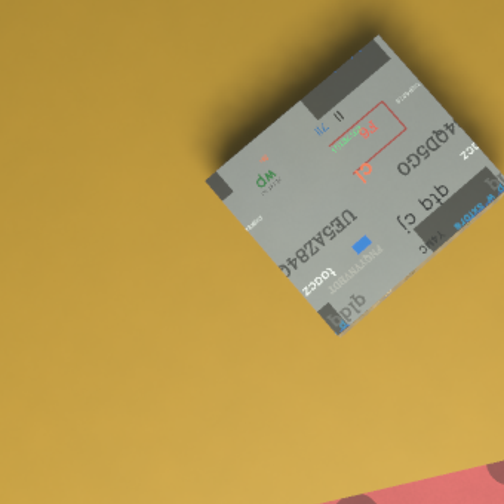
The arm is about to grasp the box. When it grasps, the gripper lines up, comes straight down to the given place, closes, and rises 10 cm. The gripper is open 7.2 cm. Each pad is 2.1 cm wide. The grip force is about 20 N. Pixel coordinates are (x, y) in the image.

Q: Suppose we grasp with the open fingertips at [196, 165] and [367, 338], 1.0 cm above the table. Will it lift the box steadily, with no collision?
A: Yes
